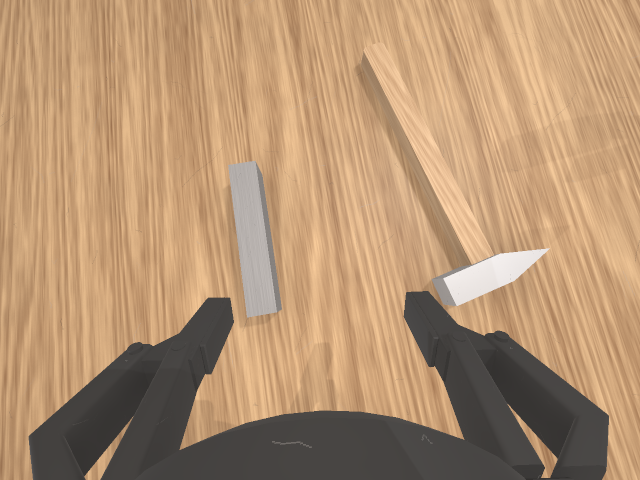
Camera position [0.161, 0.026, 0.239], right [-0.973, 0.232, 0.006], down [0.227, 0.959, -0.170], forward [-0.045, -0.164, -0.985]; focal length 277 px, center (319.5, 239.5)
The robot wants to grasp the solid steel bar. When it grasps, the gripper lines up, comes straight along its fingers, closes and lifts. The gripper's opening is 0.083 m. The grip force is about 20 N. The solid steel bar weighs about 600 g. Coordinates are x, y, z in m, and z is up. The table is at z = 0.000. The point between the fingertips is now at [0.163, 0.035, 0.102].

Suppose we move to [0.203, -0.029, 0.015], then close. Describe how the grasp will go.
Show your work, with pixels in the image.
Open fingertips: [202, 236] and [303, 233]
Their height above the table: 0.015 m
Way in: clear.
The fingers overlap it by 0.020 m from their tips.
Width at the pads: 0.024 m
Once gripped, the pads press on it head-on.
Weight: about 600 g
Center of mass: [255, 238]
The pads can hold that.
Answer: It's held firmly, and lifts cleanly.

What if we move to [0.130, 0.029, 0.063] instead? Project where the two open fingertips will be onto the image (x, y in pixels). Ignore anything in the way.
[302, 283] and [433, 279]

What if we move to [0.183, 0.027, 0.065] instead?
[217, 300] and [352, 296]
